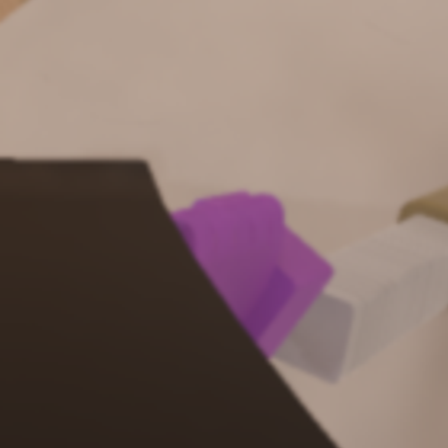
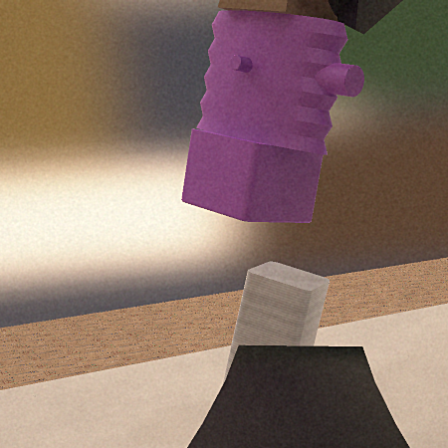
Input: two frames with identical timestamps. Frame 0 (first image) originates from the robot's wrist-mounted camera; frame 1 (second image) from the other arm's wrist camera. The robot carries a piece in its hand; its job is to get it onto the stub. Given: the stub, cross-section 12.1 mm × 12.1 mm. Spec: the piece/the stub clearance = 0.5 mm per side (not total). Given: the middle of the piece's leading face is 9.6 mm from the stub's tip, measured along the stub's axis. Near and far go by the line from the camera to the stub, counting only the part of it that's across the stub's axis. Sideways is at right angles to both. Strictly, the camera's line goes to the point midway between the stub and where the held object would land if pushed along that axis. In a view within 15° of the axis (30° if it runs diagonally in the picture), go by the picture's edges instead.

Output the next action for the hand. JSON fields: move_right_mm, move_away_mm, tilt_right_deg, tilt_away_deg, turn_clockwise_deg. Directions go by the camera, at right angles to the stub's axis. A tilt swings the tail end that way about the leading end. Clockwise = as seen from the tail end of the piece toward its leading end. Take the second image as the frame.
{"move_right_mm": 9.7, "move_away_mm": 1.6, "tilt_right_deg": 3, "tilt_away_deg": -3, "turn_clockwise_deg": -23}
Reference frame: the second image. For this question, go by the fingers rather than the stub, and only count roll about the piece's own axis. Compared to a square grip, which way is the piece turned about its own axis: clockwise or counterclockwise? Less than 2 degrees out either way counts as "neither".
Clockwise
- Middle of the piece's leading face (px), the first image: (255, 274)
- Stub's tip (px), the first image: (307, 329)
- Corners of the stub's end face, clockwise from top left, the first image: (276, 273), (356, 305), (338, 387), (260, 352)
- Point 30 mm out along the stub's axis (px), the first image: (194, 393)
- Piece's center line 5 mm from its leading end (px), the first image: (238, 279)
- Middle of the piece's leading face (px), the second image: (246, 212)
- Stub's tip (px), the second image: (289, 275)
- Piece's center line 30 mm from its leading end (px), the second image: (275, 34)
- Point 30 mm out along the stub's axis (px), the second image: (328, 107)
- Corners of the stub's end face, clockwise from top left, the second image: (245, 270), (271, 260), (331, 279), (310, 291)
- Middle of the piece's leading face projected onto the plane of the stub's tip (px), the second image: (234, 265)
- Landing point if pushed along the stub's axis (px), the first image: (287, 260)
